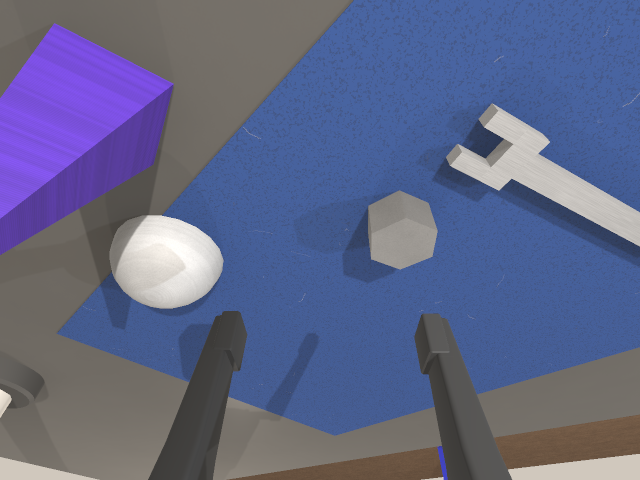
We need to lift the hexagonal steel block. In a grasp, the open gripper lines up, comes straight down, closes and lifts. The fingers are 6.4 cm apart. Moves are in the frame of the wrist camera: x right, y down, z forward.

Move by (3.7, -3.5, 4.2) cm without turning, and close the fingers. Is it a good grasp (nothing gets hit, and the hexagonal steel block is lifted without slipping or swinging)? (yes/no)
no

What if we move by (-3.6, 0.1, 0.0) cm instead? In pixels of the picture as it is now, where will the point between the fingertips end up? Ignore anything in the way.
(231, 327)
